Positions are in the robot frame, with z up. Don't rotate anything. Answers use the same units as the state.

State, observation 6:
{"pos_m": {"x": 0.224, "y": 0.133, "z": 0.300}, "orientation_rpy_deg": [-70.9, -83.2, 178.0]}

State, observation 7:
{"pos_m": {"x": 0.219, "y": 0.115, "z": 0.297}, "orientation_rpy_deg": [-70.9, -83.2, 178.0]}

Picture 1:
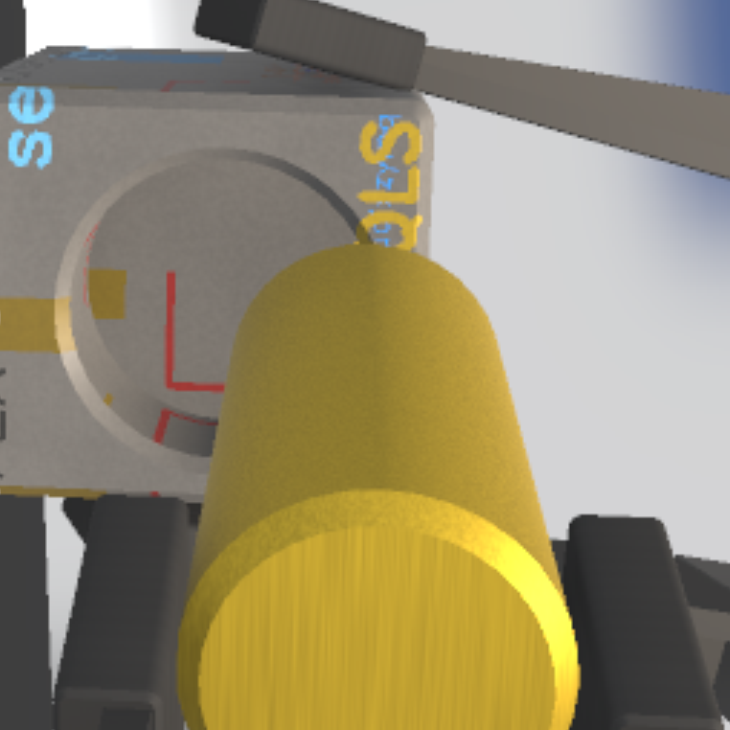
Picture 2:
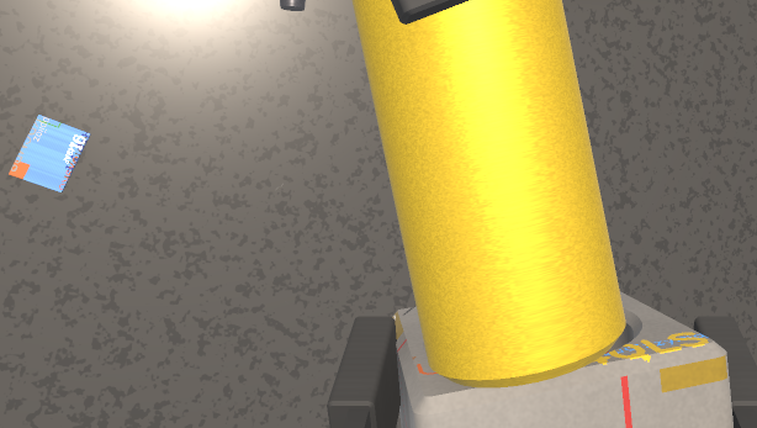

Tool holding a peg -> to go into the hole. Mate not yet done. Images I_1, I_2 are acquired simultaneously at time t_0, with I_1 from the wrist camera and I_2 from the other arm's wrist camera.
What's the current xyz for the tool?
{"x": 0.219, "y": 0.115, "z": 0.297}
